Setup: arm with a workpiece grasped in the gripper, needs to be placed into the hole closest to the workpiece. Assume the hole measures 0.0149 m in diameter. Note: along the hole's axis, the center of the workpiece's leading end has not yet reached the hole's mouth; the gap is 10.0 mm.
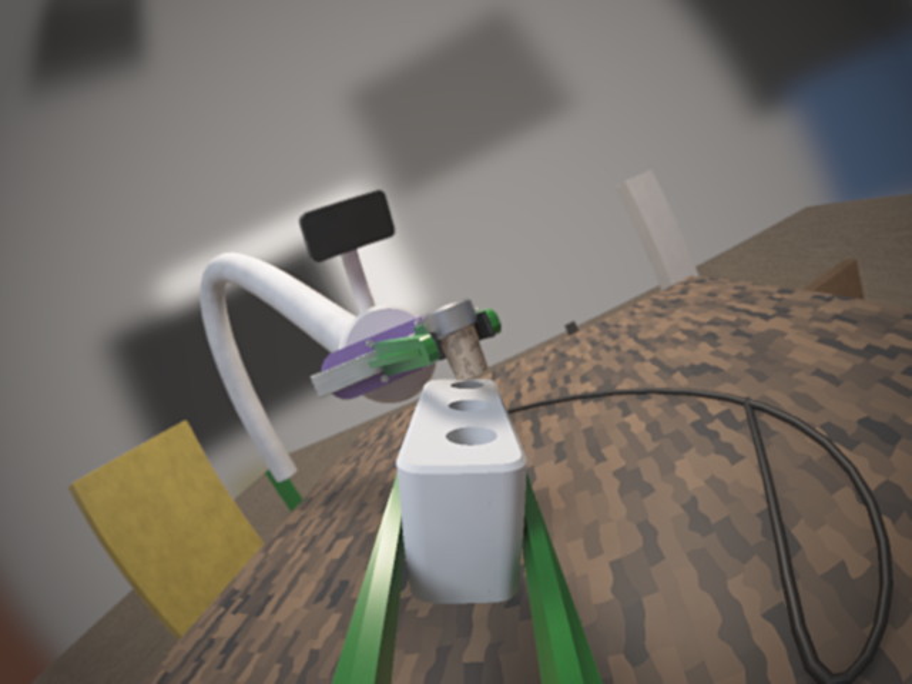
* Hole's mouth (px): [468, 405]
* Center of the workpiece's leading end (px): [472, 373]
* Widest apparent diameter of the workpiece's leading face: 34 px
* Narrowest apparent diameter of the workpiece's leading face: 5 px
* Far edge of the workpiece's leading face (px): [472, 371]
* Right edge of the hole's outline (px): [489, 404]
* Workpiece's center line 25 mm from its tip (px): [447, 311]
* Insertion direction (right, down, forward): [0.02, 0.99, 0.10]
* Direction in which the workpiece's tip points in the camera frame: [0.38, 0.92, 0.04]
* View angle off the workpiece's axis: 81.0°
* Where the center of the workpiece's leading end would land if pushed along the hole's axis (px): [472, 399]
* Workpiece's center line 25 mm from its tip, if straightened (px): [471, 306]
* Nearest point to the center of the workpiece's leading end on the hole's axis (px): [468, 378]
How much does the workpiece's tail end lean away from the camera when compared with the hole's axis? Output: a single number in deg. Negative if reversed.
2.5
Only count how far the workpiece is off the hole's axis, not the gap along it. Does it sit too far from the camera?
Yes.
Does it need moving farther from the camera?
No.
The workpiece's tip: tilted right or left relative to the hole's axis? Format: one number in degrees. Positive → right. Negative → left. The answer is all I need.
21.2
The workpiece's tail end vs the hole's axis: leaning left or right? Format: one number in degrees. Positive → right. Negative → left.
-21.2
